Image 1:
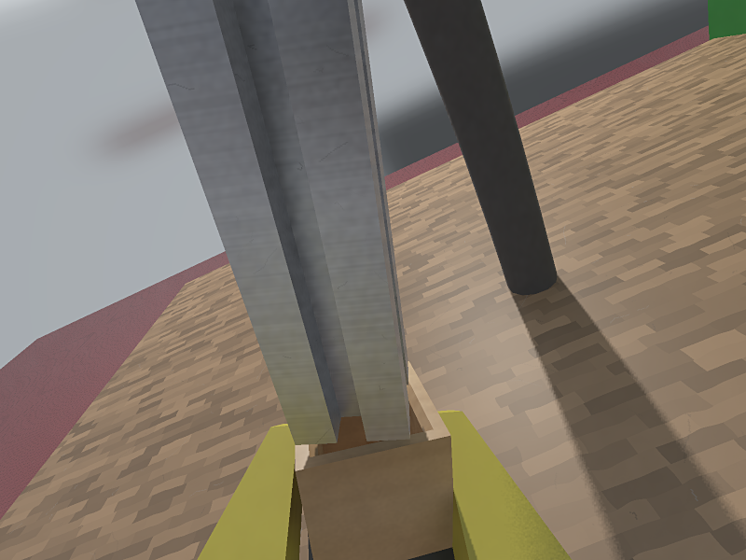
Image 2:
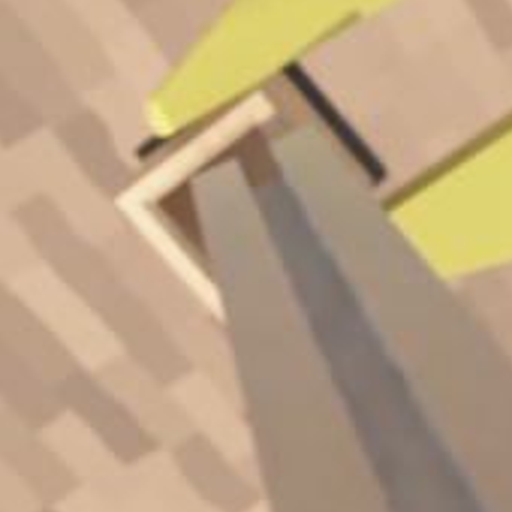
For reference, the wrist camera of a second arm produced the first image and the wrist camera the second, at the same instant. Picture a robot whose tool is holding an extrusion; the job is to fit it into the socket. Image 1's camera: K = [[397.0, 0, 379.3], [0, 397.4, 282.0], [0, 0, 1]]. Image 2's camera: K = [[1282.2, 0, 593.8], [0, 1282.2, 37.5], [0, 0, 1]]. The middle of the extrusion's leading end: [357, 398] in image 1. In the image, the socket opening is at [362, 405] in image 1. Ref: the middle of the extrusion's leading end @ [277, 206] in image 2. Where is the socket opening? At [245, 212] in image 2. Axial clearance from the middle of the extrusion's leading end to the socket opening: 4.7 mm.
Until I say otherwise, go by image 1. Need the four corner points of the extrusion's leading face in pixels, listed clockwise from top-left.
[316, 366], [407, 359], [410, 439], [295, 445]
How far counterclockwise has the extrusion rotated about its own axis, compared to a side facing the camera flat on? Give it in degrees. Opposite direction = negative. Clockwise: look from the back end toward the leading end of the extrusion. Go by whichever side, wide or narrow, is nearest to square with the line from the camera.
-15
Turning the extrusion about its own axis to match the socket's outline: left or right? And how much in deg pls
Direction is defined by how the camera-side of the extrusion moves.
Right, 15 deg
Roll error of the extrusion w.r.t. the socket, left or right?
Left
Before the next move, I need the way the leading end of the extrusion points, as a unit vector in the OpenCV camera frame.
[0.13, 0.86, 0.49]
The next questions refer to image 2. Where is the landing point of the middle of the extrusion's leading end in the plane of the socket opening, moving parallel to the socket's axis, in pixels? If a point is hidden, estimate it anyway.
[280, 195]
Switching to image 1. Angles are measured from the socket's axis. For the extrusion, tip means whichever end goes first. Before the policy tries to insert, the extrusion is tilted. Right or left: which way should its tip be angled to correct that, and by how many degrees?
Left, 4 degrees
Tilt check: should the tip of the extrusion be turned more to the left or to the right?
left
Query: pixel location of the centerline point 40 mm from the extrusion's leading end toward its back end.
[289, 96]
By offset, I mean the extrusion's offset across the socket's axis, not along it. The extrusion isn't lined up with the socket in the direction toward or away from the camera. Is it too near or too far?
Too near
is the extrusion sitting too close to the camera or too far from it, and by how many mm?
too close to the camera, 4.6 mm
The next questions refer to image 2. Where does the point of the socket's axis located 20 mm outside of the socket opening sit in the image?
[225, 266]
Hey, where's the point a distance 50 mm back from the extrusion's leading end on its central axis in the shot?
[346, 343]
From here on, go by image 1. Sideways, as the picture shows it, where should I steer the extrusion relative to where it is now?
Further right
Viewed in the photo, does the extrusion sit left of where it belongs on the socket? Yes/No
Yes
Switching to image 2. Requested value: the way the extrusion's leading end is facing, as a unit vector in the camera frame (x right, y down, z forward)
[-0.34, -0.10, 0.93]
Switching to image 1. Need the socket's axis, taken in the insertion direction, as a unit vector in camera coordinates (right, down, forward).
[0.09, 0.94, 0.32]
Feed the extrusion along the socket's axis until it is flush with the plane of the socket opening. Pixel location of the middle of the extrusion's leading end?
[360, 425]
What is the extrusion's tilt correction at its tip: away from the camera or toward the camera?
The tip needs 11° toward the camera.
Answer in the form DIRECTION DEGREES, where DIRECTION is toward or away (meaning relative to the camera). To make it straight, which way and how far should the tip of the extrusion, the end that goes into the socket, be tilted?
toward 11
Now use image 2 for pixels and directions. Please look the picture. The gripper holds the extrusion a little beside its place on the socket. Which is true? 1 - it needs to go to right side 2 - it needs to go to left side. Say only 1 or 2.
2
